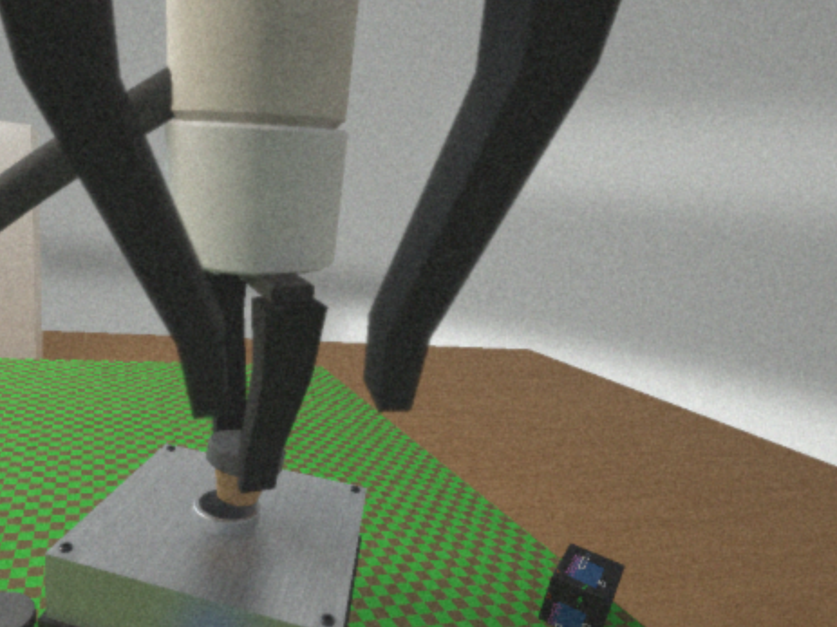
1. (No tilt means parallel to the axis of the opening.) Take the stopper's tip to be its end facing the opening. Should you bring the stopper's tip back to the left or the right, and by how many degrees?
The right, 5°
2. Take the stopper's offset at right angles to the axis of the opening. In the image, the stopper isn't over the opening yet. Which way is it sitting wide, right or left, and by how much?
Right, 4.1 mm
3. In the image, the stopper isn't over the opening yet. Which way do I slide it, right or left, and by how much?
Left, 4.1 mm
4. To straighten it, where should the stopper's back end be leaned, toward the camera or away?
It should be leaned toward the camera.
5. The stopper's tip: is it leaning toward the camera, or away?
toward
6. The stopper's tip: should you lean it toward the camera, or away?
away
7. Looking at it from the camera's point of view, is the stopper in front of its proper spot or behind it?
behind
